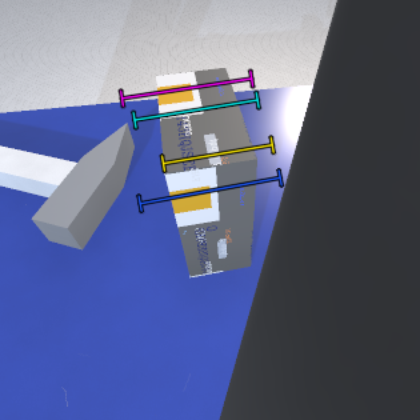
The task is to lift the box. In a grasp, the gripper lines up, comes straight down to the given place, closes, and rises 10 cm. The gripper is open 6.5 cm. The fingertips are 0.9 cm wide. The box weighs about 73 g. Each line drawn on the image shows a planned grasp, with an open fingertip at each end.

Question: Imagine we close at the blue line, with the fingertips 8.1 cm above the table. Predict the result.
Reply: It's held firmly, and lifts cleanly.
